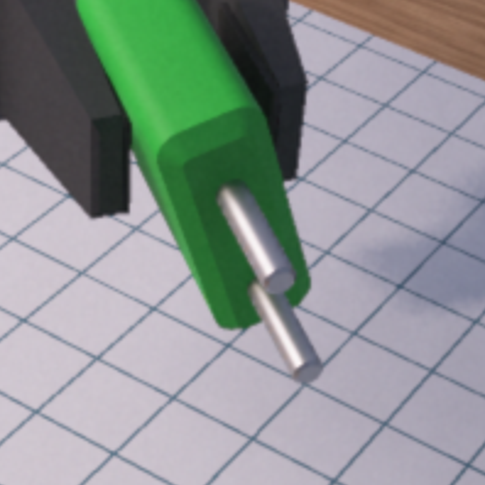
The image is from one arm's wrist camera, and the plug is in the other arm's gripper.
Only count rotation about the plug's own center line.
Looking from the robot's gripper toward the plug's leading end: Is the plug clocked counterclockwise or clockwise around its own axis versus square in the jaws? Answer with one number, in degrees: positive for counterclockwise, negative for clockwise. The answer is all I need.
-17

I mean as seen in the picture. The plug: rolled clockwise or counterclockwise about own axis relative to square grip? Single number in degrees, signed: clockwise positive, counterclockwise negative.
-17
